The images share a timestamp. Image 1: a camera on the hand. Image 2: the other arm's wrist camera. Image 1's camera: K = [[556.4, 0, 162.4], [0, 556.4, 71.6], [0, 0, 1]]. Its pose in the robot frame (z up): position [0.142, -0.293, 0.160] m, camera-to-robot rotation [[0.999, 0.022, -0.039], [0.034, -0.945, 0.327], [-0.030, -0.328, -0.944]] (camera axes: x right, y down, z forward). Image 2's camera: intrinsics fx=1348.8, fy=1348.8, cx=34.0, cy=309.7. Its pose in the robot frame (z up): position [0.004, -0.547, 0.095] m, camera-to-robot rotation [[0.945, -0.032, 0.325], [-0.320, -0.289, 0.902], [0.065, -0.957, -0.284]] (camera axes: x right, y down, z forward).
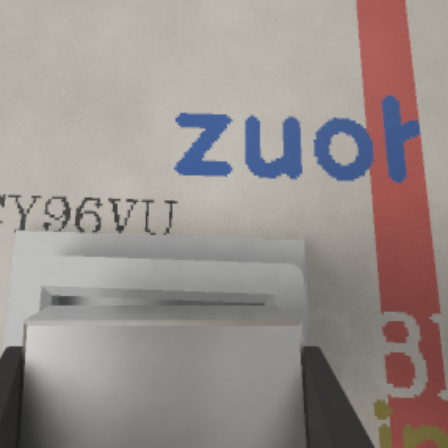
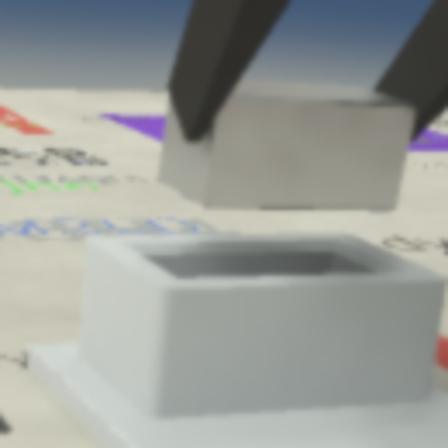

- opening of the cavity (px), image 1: (155, 359)
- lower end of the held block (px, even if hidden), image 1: (162, 362)
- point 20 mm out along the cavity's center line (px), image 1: (150, 377)
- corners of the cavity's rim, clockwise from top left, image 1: (49, 295), (265, 304), (269, 428), (38, 417)
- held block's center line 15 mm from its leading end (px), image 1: (162, 382)
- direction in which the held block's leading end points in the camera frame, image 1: [0.00, 0.29, 0.96]
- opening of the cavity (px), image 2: (263, 257)
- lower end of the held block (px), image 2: (275, 197)
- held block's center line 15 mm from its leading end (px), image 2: (288, 124)
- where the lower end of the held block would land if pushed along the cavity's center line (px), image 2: (268, 256)
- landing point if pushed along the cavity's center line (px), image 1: (164, 353)

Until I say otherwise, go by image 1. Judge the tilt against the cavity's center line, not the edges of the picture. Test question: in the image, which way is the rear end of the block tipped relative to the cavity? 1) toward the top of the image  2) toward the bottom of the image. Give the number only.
2

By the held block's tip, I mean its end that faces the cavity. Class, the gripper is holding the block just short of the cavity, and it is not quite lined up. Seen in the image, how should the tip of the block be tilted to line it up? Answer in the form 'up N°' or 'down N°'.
down 2°

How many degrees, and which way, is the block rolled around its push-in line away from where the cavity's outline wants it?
2° counterclockwise.

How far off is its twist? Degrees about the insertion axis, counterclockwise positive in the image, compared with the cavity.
+2

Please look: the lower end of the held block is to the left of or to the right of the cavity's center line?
right

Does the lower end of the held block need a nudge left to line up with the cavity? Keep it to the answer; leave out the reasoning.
yes

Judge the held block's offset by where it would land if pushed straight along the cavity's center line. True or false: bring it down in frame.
True

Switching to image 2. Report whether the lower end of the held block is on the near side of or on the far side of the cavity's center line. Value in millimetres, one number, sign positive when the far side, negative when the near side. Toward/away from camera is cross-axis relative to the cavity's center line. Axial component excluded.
2

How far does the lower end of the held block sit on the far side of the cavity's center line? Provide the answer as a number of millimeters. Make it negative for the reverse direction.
2
